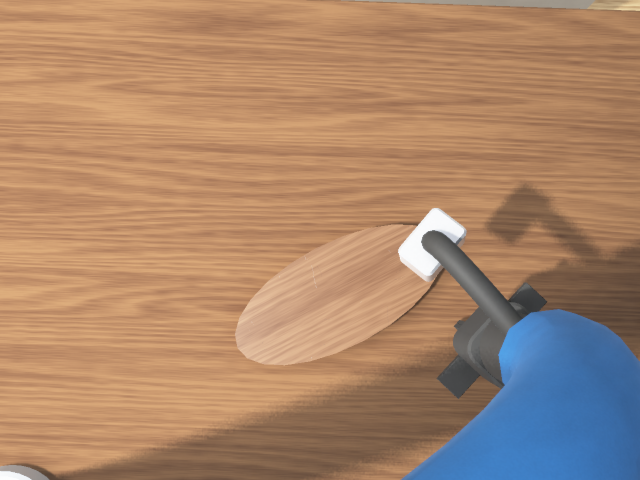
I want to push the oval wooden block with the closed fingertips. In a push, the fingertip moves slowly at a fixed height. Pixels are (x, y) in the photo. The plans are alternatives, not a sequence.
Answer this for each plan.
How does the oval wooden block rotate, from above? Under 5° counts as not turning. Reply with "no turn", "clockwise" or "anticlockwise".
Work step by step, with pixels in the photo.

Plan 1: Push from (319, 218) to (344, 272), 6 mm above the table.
Center of mass: (339, 294)
Looking along the push, its line passes 11 mm left of the center of mass.
Pushing on the left turns it clockwise.
Answer: clockwise

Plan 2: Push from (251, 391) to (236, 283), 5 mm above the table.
Center of mass: (339, 294)
Looking along the push, its line passes 83 mm left of the center of mass.
Pushing on the left turns it clockwise.
Answer: clockwise

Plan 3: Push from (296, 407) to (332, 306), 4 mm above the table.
Center of mass: (339, 294)
Looking along the push, its line passes 2 mm left of the center of mass.
The fingertip meets that side 35° from head-on, so it slides along it, and the force ends up left of the center of mass.
That turns it clockwise.
Answer: clockwise

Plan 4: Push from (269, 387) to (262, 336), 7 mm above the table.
Center of mass: (339, 294)
Looking along the push, its line passes 68 mm left of the center of mass.
Pushing on the left turns it clockwise.
Answer: clockwise

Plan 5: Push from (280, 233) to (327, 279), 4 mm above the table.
Center of mass: (339, 294)
Looking along the push, its line passes 2 mm left of the center of mass.
That leaves almost no lever to turn it.
Answer: no turn

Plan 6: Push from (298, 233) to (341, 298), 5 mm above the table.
Center of mass: (339, 294)
The line of the push goes through the center of mass.
That leaves almost no lever to turn it.
Answer: no turn
